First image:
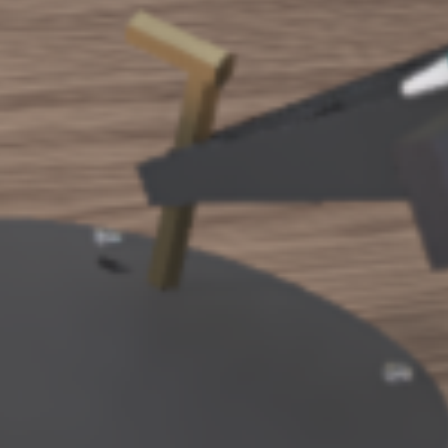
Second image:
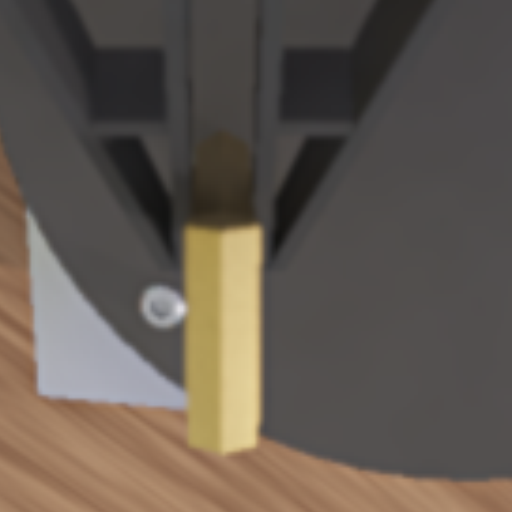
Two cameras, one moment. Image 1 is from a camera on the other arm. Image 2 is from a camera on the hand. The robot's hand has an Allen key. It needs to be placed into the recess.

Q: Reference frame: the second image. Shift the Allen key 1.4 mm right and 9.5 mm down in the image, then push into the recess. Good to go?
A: Not yet. Tilt the Allen key's back end 13 degrees left and 5 degrees down in the image, pivoting on its tip. Then make that move, and push it straight in.
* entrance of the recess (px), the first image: [114, 265]
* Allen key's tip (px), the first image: [163, 281]
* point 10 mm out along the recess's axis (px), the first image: [128, 213]
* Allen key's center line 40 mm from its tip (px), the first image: [205, 77]
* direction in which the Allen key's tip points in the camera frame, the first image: [-0.12, 0.93, 0.36]
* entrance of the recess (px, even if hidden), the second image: [236, 239]
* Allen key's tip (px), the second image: [222, 158]
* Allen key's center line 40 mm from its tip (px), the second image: [222, 254]
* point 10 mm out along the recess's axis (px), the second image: [216, 269]
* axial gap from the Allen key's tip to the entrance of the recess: 0.8 mm
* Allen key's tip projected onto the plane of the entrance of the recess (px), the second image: [224, 156]
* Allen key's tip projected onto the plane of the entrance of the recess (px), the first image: [162, 285]
